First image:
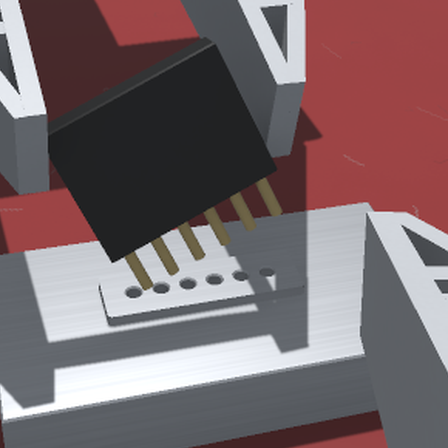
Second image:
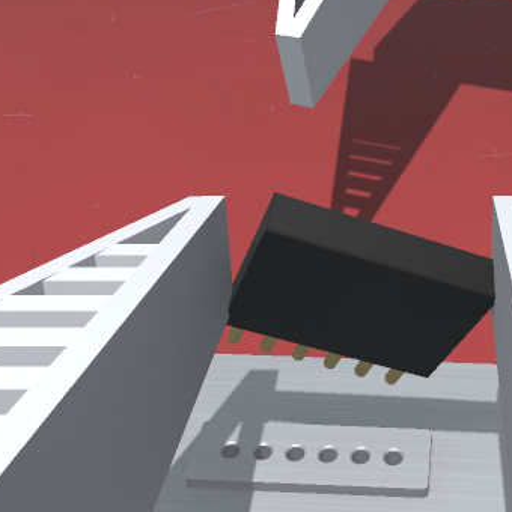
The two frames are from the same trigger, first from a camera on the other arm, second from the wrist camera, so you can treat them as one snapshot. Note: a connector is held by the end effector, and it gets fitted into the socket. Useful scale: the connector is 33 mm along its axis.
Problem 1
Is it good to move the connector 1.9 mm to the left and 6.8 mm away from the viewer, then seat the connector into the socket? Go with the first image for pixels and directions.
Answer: No. Swing the connector's rear end 27° to the right and 9° toward the viewer, pivoting on its bottom. Roll it 3° clockwise, as seen from its rear end. Then make that move, and slide it straight in.
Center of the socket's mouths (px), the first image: [201, 281]
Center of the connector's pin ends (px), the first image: [213, 249]
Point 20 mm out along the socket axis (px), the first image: [203, 192]
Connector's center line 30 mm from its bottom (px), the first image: [132, 100]
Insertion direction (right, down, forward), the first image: [-0.03, 0.83, 0.56]
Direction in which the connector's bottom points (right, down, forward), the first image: [0.43, 0.82, 0.37]
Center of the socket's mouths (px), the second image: [311, 453]
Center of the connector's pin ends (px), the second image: [313, 359]
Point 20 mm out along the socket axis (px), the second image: [302, 358]
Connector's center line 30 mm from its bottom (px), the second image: [381, 256]
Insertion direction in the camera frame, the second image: [-0.01, 0.86, 0.51]
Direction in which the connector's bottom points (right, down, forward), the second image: [-0.39, 0.61, 0.69]
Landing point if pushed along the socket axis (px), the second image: [319, 418]
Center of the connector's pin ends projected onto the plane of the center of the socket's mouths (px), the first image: [211, 306]
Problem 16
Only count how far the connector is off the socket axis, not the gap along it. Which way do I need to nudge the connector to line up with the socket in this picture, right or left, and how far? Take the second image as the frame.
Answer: Left, 1.7 mm
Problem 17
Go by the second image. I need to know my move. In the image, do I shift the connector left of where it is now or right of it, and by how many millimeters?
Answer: Left of it, 1.7 mm
